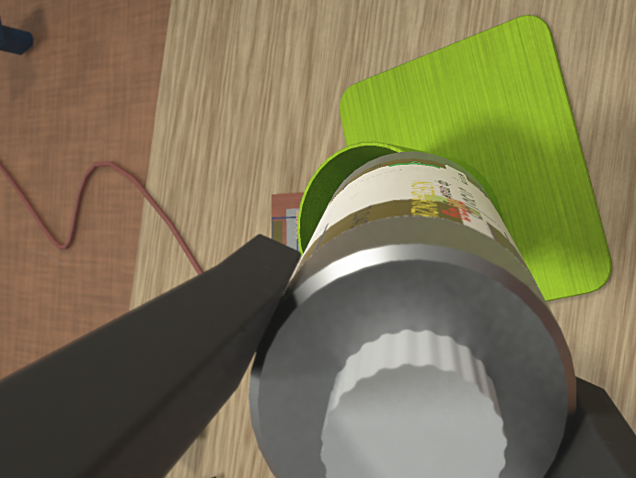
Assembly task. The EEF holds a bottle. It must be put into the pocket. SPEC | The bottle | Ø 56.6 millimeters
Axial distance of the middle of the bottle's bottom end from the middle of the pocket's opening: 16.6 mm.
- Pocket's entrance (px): [365, 227]
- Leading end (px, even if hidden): [410, 237]
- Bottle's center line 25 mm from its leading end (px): [411, 262]
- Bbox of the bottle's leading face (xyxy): [329, 157, 491, 314]
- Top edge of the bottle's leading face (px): [409, 157]
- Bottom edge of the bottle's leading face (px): [412, 314]
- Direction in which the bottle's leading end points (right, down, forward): [-0.01, -0.19, 0.98]
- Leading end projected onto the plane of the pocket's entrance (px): [434, 236]
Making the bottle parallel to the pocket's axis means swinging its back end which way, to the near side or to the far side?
Far side
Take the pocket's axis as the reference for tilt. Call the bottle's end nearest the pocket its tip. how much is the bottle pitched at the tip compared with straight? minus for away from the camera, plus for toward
-29°
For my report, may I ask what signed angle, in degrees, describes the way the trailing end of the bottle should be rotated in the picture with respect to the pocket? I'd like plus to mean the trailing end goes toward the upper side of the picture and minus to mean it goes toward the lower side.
+16°
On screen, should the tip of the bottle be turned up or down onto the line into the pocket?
down
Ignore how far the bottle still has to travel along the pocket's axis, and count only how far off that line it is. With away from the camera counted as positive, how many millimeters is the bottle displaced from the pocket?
-27.8 mm
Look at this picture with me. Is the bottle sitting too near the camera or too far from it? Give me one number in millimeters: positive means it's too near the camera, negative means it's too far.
+27.8 mm
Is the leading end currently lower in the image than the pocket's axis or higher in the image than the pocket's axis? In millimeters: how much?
Lower, 3.6 mm
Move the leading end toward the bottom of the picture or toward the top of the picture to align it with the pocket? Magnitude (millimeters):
Up, 3.6 mm
